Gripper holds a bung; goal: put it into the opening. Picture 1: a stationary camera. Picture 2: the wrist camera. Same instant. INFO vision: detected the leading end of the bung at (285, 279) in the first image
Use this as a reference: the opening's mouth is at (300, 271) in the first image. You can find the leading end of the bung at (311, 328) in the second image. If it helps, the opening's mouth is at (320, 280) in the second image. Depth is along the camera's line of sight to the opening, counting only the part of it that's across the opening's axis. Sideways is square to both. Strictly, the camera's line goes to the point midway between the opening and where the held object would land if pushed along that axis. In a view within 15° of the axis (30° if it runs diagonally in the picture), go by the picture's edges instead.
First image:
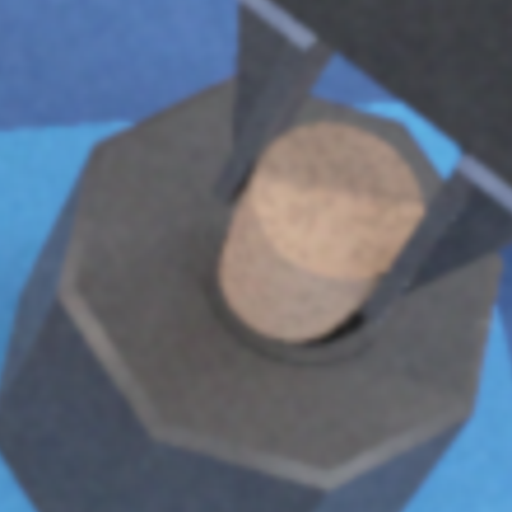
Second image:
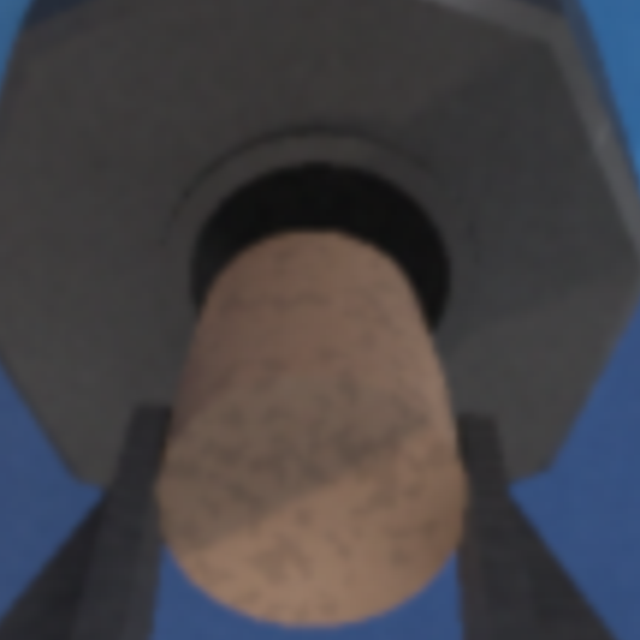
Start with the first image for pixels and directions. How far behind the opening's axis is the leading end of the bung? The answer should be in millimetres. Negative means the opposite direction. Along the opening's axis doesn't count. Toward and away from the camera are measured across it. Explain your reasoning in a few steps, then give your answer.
The first image: leading end at (285, 279), opening at (300, 271)
The second image: leading end at (311, 328), opening at (320, 280)
Let g be the gap along the axis, d the offset away from the first image's camera, and s the offset to the right in the first image
s ≈ -1.2 mm
In the first image it looks -1.9 mm out along the axis: 0.49 g + 0.87 d = -1.9
In the second image it looks 4.1 mm out along the axis: 0.5 g - 0.85 d - 0.14 s = 4.1
Solving: g = 2.1 mm, d = -3.4 mm
Answer: -3.4

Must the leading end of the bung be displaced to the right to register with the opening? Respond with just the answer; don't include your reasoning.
yes
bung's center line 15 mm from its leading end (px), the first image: (316, 233)
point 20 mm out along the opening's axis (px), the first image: (338, 209)
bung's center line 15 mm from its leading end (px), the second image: (311, 427)
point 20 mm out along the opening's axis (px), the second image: (316, 413)
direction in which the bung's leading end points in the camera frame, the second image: [-0.01, -0.49, 0.87]
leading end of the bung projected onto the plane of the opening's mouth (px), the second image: (311, 315)
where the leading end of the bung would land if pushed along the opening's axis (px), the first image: (281, 285)

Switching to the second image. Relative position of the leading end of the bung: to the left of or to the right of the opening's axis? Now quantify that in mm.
0.6 mm left
